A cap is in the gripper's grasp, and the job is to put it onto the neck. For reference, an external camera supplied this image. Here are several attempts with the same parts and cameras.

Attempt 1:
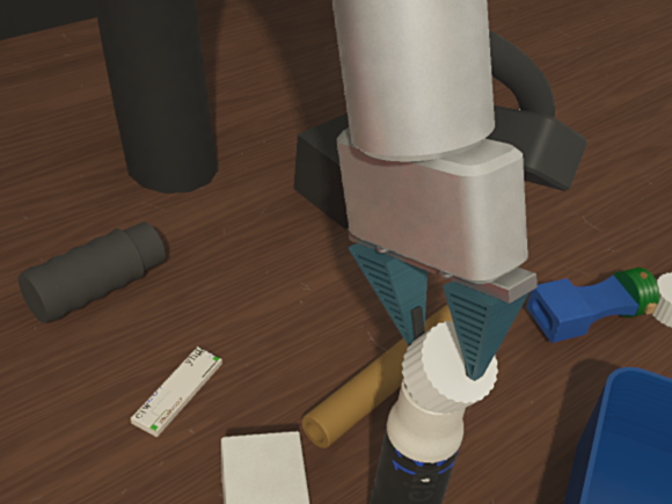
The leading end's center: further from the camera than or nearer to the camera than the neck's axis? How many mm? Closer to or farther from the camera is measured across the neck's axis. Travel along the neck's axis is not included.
0.0 mm
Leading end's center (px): (439, 373)
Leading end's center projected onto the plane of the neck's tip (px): (436, 386)
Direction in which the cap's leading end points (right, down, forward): [-0.39, 0.39, 0.84]

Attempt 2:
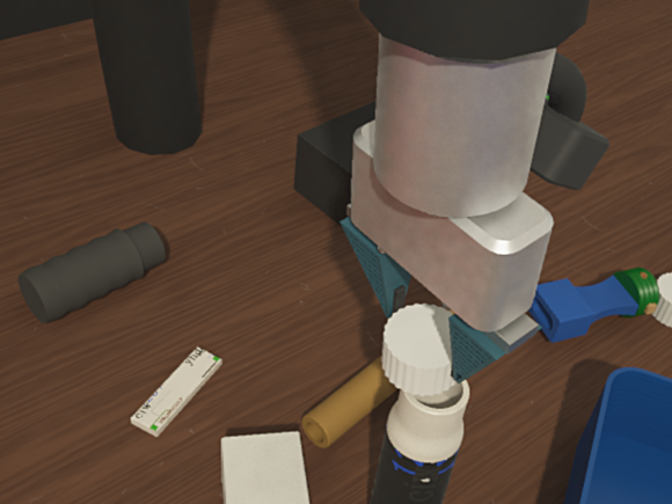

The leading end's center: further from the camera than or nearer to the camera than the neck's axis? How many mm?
Further, 5.5 mm
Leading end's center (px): (422, 362)
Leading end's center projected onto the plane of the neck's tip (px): (419, 371)
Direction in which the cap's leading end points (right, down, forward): [-0.04, 0.69, 0.72]

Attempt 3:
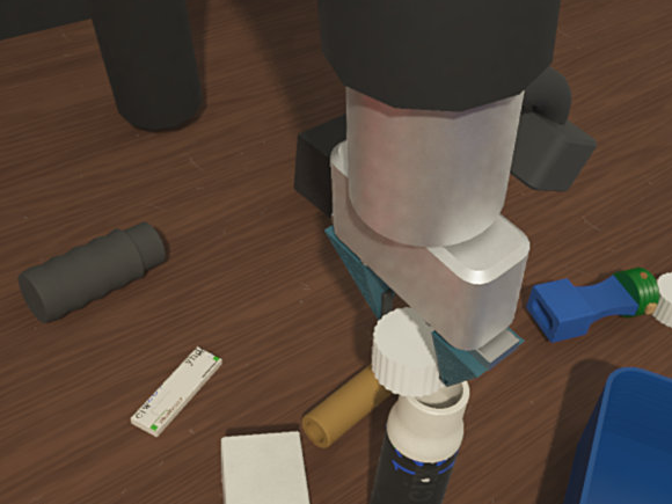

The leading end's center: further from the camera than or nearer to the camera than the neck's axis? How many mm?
Further, 5.5 mm
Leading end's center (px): (411, 365)
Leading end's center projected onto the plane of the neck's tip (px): (410, 369)
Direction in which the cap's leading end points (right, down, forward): [-0.05, 0.75, 0.66]

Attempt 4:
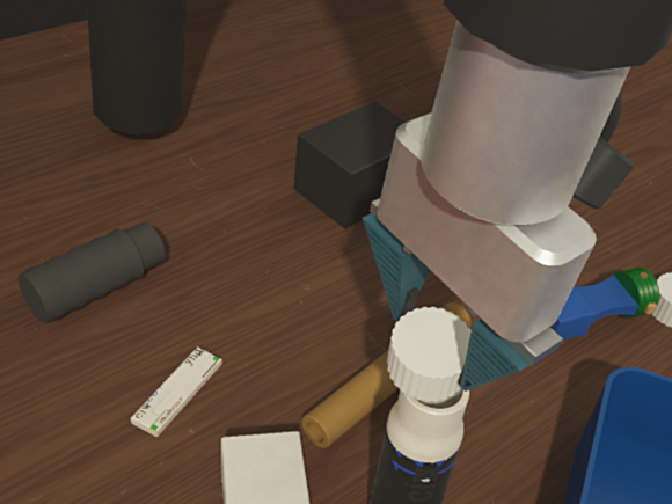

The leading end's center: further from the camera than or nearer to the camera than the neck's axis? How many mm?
Further, 3.4 mm
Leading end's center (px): (427, 365)
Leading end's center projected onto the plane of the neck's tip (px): (424, 376)
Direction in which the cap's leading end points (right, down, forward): [-0.09, 0.63, 0.77]

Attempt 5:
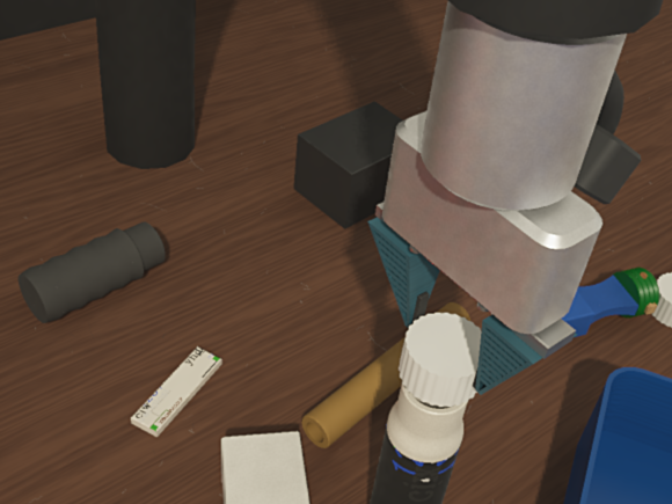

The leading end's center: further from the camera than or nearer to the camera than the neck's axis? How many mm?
Nearer, 2.2 mm
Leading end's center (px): (439, 373)
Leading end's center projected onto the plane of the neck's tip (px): (435, 390)
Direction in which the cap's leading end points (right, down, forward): [-0.12, 0.72, 0.68]
